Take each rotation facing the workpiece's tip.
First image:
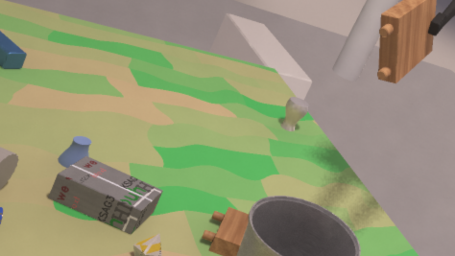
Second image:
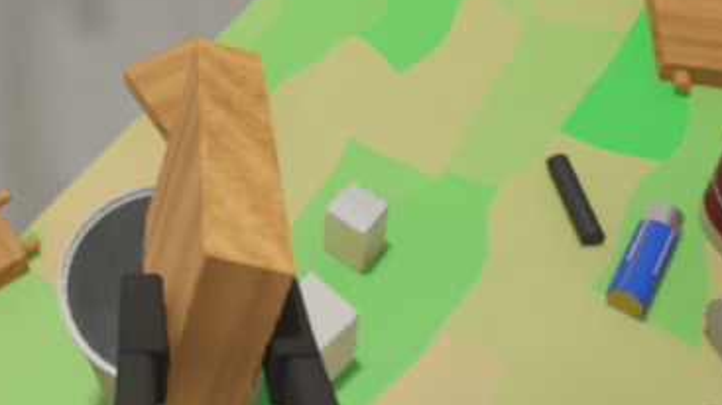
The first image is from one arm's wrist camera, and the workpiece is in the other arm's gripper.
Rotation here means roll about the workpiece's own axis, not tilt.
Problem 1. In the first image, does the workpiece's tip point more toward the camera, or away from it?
Toward

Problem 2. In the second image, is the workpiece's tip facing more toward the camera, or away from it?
Away

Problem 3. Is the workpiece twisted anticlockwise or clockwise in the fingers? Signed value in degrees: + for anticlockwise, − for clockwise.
12

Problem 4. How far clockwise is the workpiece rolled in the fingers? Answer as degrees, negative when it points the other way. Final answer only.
-12
